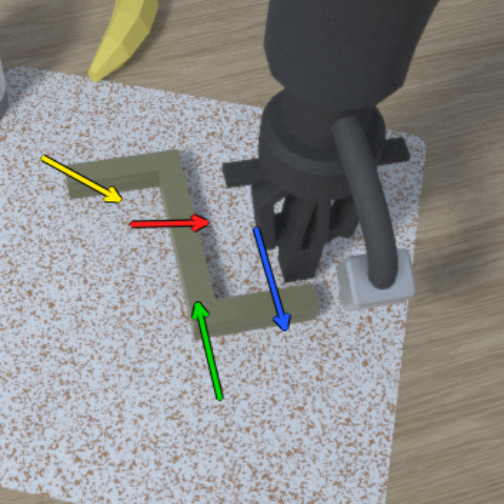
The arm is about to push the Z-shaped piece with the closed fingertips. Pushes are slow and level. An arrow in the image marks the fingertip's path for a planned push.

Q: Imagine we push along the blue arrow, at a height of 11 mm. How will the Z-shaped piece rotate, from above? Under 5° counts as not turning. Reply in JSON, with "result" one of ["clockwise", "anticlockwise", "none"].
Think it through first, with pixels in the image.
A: The push goes from [256, 229] to [284, 327].
In the image, it goes mostly down.
The center of mass is at [185, 239].
The push's line passes right of the center of mass.
Pushing down, right of the center of mass, turns it clockwise.
Answer: {"result": "clockwise"}
